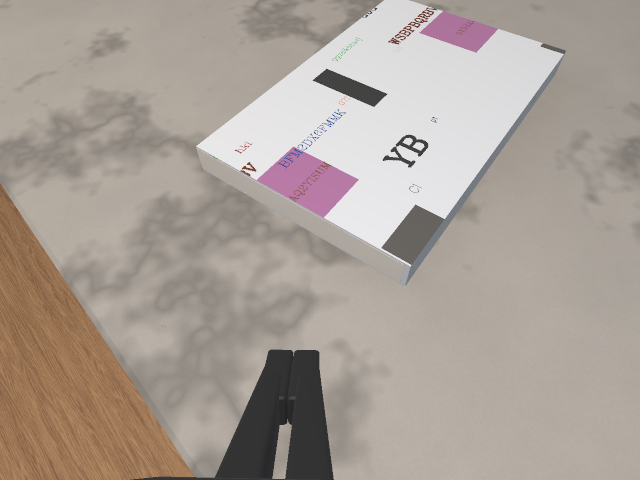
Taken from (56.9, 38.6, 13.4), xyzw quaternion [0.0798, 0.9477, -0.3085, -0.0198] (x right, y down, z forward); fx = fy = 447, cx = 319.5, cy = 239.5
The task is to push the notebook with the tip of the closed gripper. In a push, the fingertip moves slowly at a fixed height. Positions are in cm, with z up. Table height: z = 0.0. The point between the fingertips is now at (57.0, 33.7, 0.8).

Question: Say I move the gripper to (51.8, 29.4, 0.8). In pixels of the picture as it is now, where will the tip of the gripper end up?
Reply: (421, 225)

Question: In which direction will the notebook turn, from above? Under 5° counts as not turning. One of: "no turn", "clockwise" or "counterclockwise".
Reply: counterclockwise

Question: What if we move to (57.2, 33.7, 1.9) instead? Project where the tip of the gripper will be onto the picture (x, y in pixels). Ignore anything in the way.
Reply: (282, 348)

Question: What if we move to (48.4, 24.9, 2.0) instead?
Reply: (476, 105)

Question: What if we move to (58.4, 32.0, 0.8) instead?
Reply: (243, 316)
